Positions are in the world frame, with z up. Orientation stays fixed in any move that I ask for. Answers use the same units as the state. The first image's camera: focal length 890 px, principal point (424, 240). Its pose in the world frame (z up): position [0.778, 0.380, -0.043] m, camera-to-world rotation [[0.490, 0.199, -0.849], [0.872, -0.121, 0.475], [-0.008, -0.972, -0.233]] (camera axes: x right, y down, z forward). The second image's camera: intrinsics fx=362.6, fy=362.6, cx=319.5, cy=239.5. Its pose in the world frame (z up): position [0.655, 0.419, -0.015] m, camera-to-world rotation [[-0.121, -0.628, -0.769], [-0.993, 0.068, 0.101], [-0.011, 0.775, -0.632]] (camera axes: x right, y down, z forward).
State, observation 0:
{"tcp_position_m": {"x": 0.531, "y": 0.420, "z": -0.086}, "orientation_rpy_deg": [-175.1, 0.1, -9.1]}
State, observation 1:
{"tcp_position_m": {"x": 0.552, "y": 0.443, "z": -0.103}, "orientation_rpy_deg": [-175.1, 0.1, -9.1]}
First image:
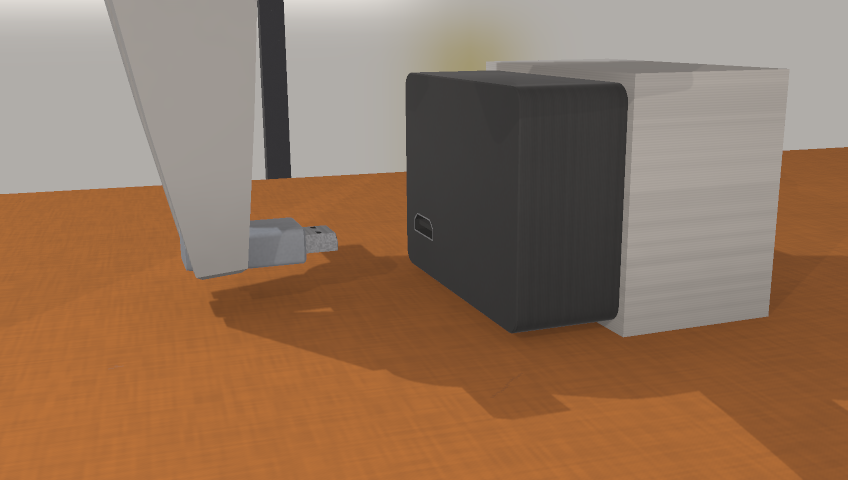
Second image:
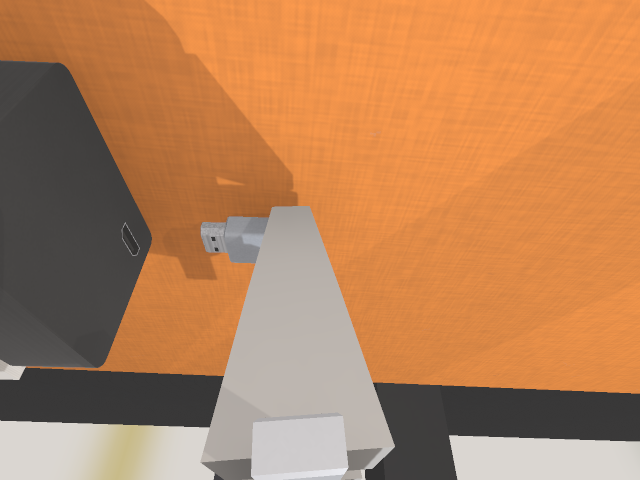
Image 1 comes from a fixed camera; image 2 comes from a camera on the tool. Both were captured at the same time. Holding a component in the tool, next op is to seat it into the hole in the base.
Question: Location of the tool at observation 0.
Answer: {"x": 0.531, "y": 0.420, "z": -0.086}
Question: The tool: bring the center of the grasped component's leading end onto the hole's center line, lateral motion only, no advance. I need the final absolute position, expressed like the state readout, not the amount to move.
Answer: {"x": 0.549, "y": 0.443, "z": -0.103}
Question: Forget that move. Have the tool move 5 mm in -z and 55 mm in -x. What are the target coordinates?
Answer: {"x": 0.497, "y": 0.443, "z": -0.108}
